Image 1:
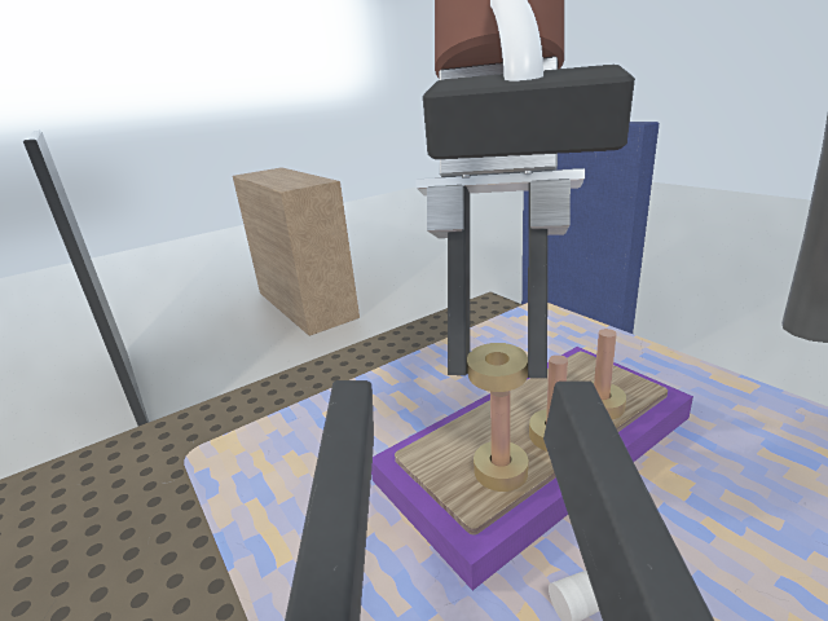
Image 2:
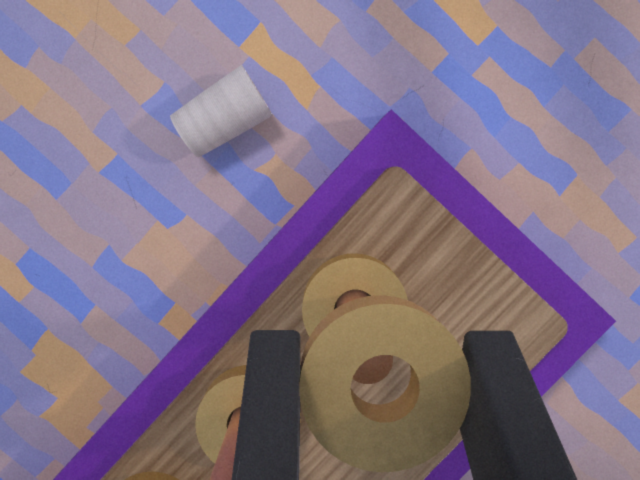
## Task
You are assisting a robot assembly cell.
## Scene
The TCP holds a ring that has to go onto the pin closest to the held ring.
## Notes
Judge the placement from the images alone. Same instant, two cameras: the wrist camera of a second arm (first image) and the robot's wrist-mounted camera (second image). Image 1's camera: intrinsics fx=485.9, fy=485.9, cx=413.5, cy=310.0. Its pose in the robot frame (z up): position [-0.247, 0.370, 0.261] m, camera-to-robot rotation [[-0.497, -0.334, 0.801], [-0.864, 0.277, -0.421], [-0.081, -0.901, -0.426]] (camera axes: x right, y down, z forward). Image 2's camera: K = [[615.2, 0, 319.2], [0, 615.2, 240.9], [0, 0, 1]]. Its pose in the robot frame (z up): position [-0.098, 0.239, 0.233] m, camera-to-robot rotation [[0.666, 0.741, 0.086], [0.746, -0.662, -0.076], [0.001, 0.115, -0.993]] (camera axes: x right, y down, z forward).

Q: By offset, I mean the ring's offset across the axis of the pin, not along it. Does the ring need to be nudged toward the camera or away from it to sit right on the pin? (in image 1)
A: Away from it

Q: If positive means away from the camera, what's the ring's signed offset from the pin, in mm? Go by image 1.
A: -0.9 mm

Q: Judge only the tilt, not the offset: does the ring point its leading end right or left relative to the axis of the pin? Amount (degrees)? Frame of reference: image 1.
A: 1° right
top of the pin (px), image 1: (500, 391)
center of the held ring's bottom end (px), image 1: (497, 374)
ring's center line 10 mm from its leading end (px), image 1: (497, 359)
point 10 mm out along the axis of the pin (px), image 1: (500, 377)
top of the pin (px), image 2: (368, 360)
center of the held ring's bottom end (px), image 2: (379, 373)
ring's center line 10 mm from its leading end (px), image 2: (384, 387)
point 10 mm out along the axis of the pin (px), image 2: (371, 374)
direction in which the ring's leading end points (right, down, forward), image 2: [-0.02, -0.07, 1.00]
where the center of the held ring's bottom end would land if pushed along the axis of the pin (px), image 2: (373, 356)
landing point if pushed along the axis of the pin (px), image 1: (497, 392)

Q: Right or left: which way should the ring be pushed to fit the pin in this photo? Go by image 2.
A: It should be pushed to the left.
